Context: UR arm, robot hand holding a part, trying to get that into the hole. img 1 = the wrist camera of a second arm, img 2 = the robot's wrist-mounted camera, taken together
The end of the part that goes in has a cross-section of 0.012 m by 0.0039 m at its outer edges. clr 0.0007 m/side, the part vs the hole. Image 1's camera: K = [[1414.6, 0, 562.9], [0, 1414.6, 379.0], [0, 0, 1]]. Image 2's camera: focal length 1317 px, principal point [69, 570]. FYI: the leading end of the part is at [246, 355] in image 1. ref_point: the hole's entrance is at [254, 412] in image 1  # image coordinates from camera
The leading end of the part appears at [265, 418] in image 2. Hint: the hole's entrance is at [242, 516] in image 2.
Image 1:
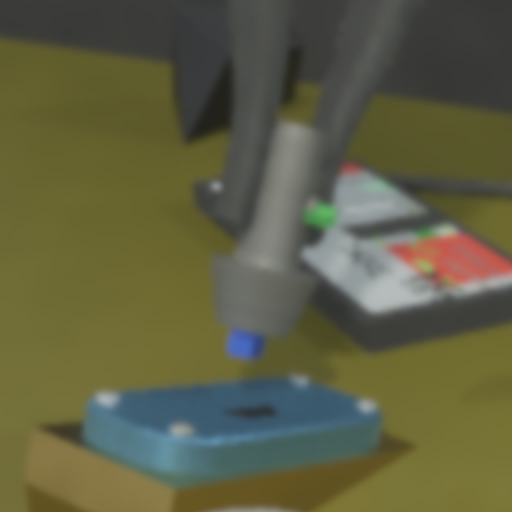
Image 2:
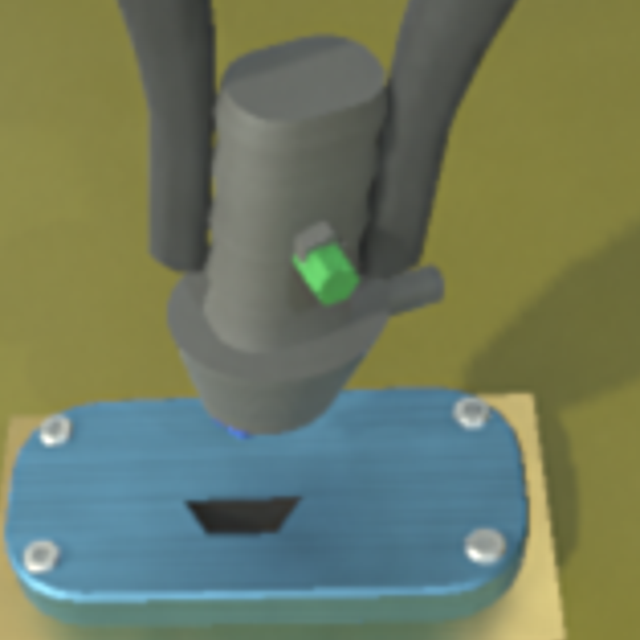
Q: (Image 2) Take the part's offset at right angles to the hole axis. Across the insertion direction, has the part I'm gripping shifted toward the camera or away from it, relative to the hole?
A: It has shifted away from the camera.

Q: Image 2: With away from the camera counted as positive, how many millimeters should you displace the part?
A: -6.9 mm

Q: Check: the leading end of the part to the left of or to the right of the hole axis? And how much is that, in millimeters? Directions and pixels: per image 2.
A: 3.7 mm right

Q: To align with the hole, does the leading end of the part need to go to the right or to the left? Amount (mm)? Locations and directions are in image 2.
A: 3.7 mm left

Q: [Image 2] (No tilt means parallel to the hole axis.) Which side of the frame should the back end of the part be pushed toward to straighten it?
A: Left

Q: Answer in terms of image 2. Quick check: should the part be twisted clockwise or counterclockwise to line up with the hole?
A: clockwise

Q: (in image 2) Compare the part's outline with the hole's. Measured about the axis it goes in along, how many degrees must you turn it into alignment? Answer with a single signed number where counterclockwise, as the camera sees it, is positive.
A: -25 degrees

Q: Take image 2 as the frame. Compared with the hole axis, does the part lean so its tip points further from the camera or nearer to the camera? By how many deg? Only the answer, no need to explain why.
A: 1° nearer

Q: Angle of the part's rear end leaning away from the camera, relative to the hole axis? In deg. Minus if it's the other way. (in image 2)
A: 1

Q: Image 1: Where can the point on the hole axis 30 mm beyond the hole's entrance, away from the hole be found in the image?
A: [280, 258]

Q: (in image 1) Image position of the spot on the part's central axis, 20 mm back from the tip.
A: [269, 254]

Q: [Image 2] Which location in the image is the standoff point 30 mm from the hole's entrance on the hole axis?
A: [223, 341]

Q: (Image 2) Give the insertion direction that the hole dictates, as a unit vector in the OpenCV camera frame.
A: [0.17, 0.55, 0.82]

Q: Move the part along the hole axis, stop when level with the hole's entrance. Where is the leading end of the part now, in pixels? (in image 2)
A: [269, 466]

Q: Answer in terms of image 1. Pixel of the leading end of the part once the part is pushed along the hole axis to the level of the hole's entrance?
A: [238, 400]
